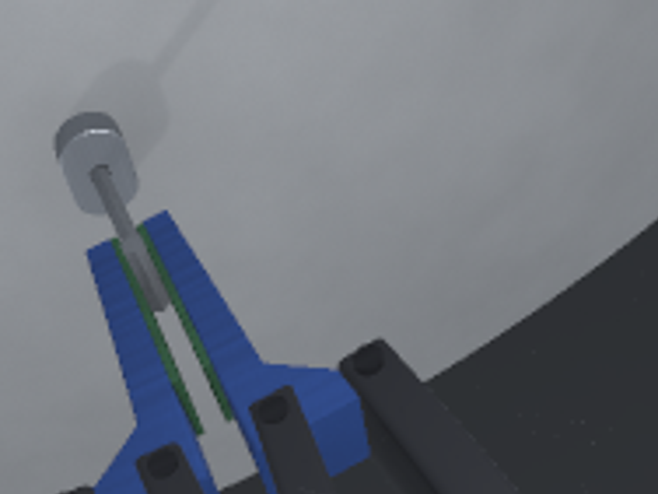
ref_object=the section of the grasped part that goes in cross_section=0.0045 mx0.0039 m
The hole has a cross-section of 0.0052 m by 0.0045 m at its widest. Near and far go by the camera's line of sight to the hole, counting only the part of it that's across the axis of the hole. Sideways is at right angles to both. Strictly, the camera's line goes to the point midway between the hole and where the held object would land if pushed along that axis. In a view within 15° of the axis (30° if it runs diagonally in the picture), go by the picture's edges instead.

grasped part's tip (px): [99, 174]
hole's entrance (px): [100, 173]
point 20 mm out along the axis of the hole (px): [122, 234]
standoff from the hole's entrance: 0.3 mm
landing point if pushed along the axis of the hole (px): [99, 173]

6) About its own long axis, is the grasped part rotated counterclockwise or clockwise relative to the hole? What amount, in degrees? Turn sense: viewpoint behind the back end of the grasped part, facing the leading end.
Can't tell exactly from this view: somewhere between 12 deg clockwise and 41 deg counterclockwise. I'd look again from closer, or from another side.

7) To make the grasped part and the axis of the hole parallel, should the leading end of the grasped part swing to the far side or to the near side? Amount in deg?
near side, 5 deg

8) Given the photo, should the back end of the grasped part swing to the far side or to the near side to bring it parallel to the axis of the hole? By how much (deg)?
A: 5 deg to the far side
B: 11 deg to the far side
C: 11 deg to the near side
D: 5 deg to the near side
A

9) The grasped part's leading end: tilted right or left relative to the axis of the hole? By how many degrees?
left, 4 deg
